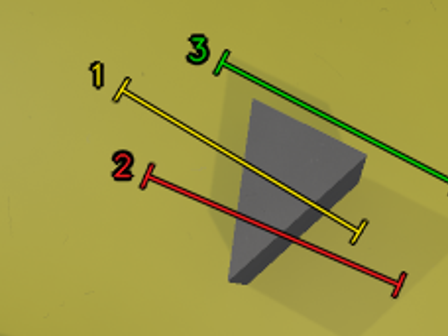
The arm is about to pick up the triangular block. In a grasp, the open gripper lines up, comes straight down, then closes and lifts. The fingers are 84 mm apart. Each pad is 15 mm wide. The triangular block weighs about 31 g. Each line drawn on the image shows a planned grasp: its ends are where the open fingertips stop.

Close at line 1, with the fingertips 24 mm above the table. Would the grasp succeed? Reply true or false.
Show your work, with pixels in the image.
Open fingertips: [121, 89] and [358, 232]
Way in: clear.
The fingers overlap it by 17 mm from their tips.
Width at the pads: 31 mm
Once gripped, the pads press on it about 20° from head-on.
Weight: about 31 g
Center of mass: [287, 190], 1 mm horizontally from the middle of where it's gripped
The pads can hold that.
Answer: true
